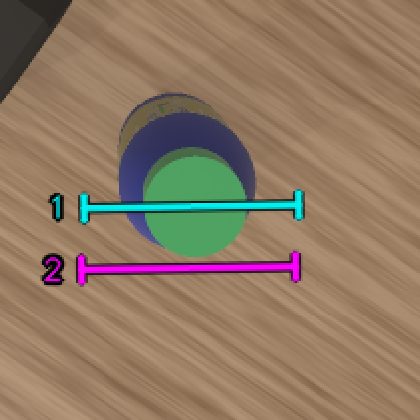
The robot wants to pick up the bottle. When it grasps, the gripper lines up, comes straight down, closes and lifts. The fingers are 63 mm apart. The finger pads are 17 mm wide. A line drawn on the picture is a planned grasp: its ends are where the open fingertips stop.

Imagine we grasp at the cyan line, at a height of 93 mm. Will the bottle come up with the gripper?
Yes
